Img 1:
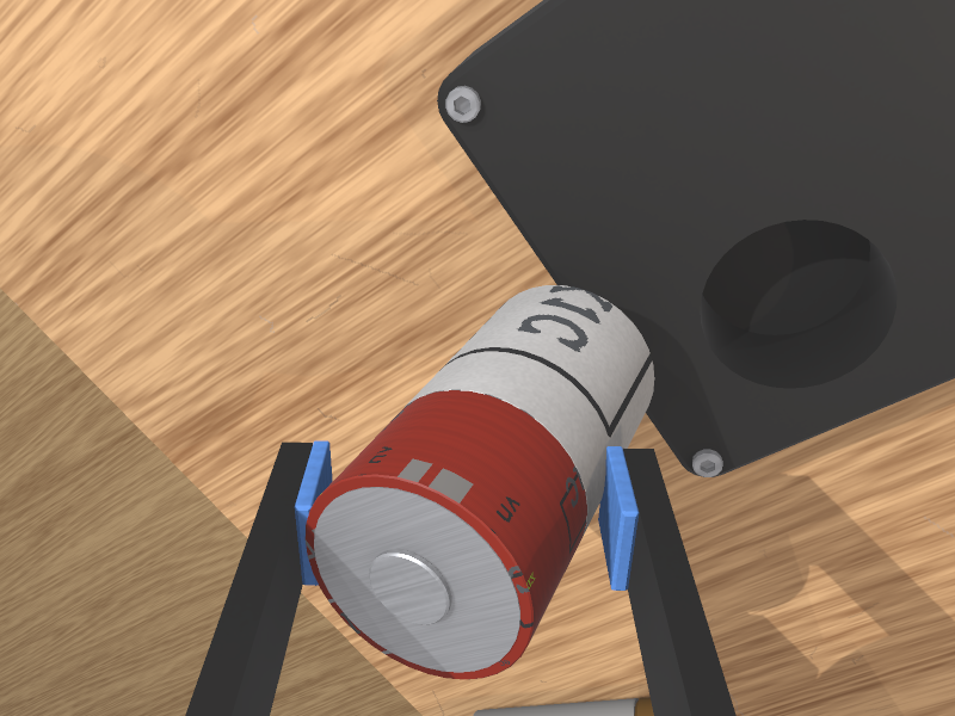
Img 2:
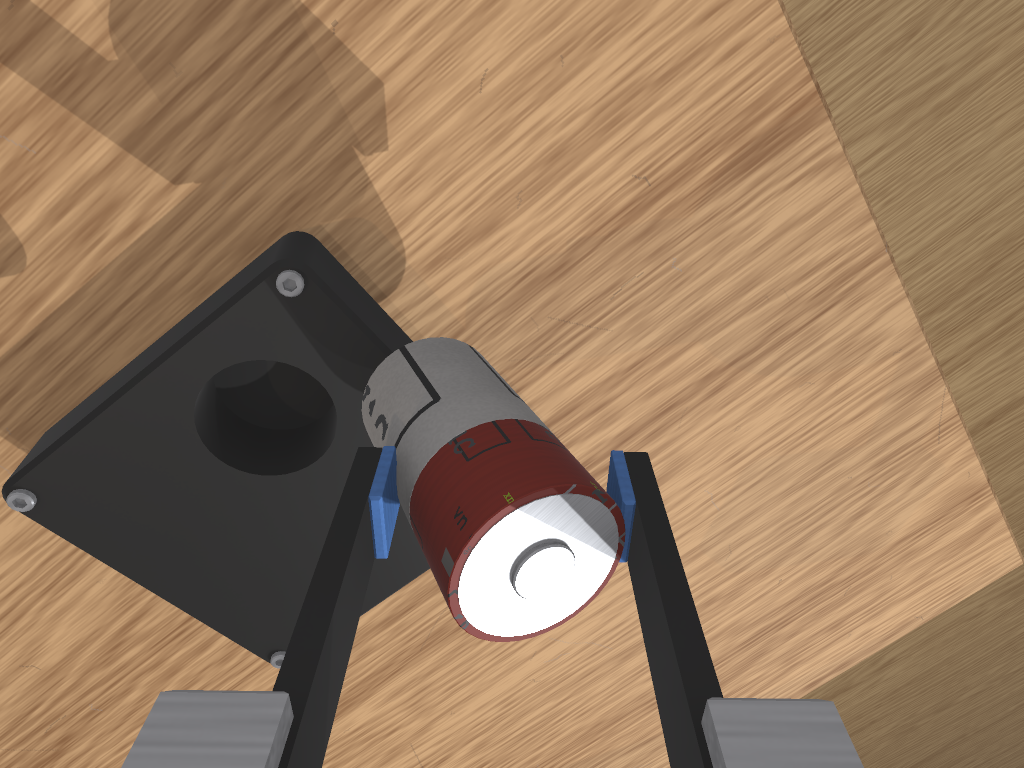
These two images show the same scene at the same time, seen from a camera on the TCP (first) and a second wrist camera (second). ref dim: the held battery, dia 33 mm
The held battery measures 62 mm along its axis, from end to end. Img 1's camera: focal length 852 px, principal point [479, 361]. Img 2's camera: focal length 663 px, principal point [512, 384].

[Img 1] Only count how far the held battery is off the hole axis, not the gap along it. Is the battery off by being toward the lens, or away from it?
Away from the lens, 2.8 mm.
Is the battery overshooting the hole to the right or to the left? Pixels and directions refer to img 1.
left
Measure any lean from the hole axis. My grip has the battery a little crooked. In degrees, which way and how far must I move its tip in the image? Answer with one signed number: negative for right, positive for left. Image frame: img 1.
13.5°
